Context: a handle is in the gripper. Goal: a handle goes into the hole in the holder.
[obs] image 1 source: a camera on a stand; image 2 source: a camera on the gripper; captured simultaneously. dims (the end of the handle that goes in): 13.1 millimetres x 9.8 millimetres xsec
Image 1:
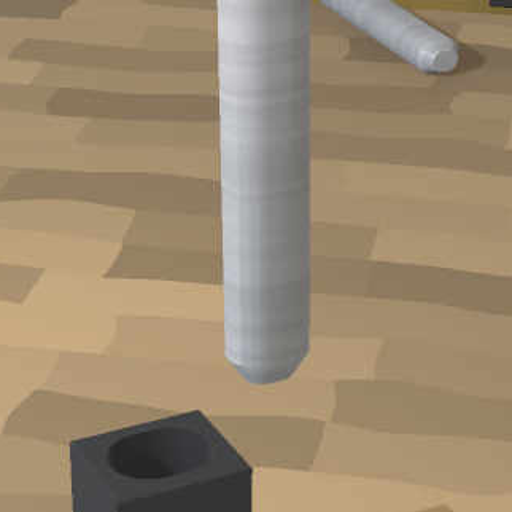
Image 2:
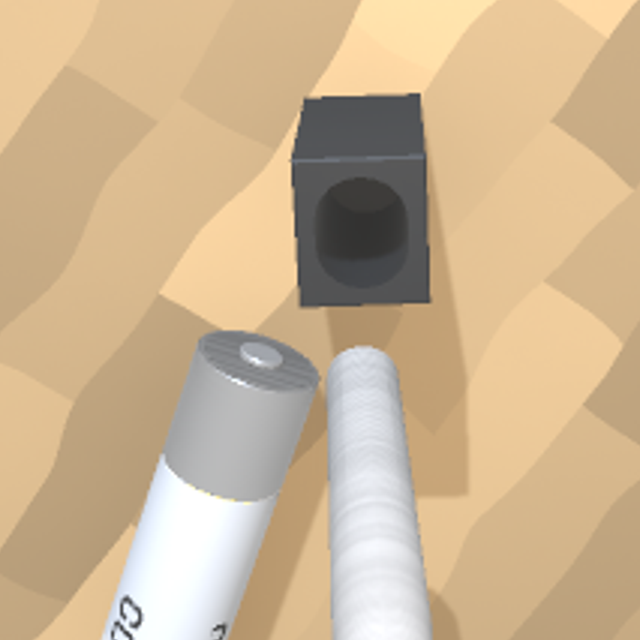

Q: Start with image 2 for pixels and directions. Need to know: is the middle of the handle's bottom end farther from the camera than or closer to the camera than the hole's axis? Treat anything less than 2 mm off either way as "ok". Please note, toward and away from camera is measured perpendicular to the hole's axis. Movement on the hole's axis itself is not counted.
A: Farther

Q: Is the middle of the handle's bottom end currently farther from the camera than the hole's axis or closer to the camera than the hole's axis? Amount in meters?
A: Farther, 0.018 m

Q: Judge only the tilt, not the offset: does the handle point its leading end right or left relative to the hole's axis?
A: Left

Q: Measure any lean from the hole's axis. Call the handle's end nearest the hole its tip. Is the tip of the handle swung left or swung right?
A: It's swung left.

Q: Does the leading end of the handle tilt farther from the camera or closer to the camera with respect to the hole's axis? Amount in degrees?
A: 0°

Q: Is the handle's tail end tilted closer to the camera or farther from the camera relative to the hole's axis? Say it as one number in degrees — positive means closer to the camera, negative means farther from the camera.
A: 0

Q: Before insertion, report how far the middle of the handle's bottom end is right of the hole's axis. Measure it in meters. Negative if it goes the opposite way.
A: +0.001

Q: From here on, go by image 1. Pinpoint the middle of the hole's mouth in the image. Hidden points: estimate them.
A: (159, 453)

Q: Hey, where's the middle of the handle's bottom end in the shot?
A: (267, 374)

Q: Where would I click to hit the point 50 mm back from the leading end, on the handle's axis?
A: (264, 57)

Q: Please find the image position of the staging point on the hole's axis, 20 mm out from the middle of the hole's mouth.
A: (157, 337)

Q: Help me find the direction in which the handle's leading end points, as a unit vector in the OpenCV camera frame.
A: [0.03, 0.88, 0.47]

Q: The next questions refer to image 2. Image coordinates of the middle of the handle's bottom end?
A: (361, 378)

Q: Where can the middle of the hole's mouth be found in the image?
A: (361, 233)

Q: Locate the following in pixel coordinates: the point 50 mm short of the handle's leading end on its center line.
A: (376, 575)

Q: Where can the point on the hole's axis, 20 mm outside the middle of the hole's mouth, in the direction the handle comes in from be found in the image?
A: (359, 284)

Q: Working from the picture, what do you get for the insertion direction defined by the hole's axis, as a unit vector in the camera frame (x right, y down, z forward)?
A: [-0.02, -0.31, 0.95]

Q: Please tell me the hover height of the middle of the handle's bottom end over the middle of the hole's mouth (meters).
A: 0.010 m

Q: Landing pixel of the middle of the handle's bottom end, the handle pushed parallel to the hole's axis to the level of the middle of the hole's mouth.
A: (362, 351)

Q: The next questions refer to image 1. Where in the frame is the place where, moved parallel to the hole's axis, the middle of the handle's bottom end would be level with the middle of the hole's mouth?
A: (267, 428)

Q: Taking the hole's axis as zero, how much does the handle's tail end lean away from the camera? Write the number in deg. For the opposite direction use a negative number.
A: +2

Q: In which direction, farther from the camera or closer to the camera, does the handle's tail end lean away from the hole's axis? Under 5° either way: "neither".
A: neither
